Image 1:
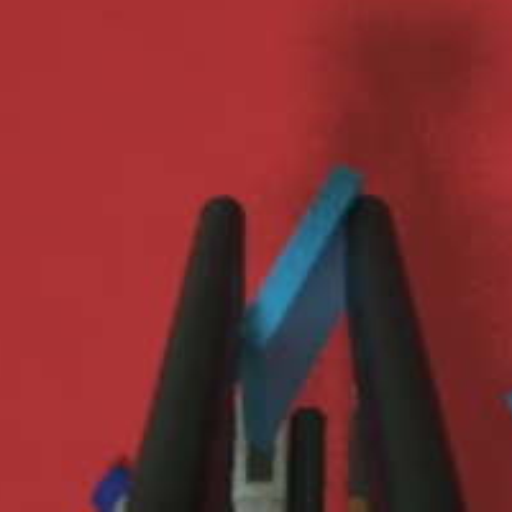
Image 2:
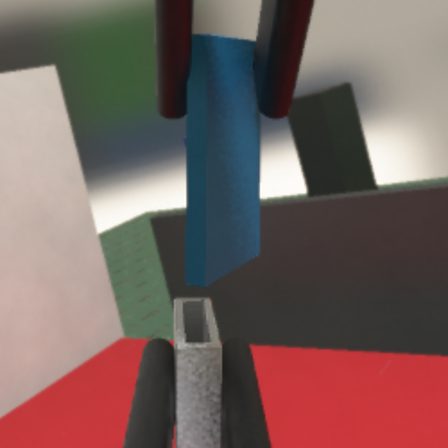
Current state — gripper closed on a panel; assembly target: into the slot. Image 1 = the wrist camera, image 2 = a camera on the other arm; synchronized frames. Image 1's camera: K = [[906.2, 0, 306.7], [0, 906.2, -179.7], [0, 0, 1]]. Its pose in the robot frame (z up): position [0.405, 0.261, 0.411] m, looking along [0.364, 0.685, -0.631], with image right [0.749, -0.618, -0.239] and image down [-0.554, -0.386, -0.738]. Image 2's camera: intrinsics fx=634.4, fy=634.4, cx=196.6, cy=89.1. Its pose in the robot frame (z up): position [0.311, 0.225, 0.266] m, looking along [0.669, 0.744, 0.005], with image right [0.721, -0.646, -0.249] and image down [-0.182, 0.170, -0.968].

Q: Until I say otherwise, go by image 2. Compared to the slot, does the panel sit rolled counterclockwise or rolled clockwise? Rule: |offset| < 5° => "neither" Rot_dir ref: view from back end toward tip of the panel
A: clockwise
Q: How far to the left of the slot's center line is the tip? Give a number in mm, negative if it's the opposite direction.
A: -7.2
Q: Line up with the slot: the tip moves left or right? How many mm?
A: left, 7.2 mm
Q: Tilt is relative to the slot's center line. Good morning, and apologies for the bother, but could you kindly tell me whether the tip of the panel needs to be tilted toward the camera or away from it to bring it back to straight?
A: Toward
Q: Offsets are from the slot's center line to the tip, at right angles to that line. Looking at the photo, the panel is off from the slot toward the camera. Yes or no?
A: No
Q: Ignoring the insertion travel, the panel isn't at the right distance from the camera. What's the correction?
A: Bring it closer to the camera.
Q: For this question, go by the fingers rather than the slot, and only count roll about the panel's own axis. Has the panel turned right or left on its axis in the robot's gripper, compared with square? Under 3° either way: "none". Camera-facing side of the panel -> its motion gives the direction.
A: left
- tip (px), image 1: (298, 367)
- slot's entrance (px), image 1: (262, 392)
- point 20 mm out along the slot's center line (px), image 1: (259, 352)
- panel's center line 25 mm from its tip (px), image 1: (299, 320)
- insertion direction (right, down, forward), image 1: [-0.01, 0.77, 0.64]
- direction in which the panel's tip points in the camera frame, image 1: [-0.02, 0.74, 0.68]
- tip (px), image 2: (225, 268)
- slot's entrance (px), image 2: (195, 319)
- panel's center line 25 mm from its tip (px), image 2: (226, 163)
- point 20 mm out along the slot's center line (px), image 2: (195, 234)
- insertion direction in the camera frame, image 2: [0.00, 1.00, -0.03]
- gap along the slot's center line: 11.8 mm
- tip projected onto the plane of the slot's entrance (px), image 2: (225, 318)
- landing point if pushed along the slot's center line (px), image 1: (298, 390)
